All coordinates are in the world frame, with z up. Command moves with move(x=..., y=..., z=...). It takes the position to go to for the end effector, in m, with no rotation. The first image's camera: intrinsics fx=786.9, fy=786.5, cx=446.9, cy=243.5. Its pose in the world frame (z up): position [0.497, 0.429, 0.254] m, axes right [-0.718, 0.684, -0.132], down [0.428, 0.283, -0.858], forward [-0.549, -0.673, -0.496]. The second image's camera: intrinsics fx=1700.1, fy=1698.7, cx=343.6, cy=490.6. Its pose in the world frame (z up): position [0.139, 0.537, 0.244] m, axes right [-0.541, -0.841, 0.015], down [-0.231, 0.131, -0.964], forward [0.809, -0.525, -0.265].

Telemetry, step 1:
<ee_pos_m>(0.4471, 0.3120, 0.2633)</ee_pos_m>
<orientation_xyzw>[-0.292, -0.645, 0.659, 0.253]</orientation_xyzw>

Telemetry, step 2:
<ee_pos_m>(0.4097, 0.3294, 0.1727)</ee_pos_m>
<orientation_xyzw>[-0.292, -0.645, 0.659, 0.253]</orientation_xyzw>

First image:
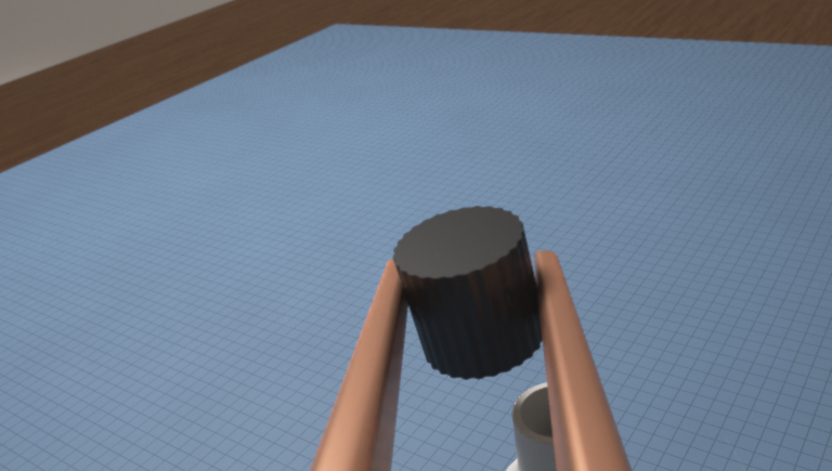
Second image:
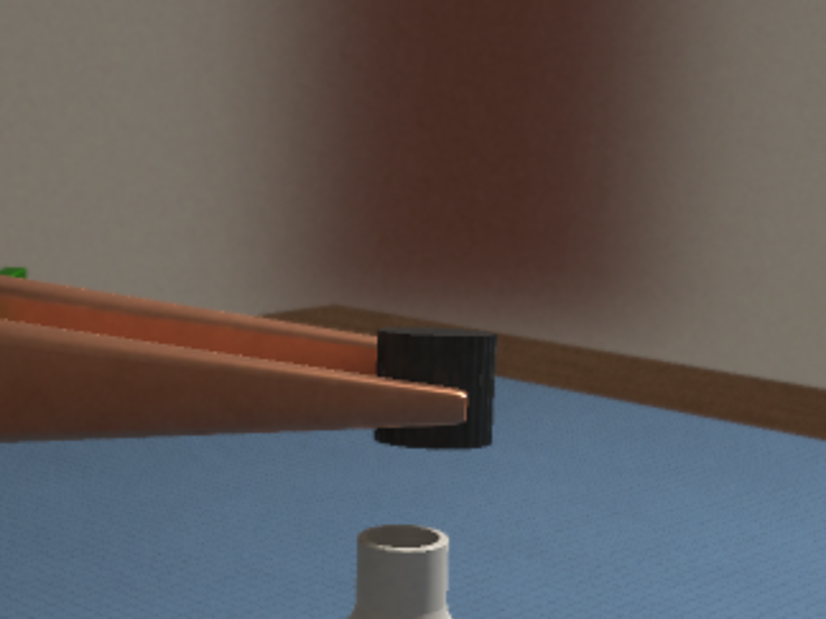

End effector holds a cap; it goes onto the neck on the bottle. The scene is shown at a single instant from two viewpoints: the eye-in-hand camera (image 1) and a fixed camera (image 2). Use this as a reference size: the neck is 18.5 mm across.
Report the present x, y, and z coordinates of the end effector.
(0.4097, 0.3294, 0.1727)
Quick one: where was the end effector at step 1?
(0.4471, 0.3120, 0.2633)
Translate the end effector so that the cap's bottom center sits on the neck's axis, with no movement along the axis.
move(x=0.4031, y=0.3410, z=0.1727)
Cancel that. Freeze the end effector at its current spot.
move(x=0.4097, y=0.3294, z=0.1727)
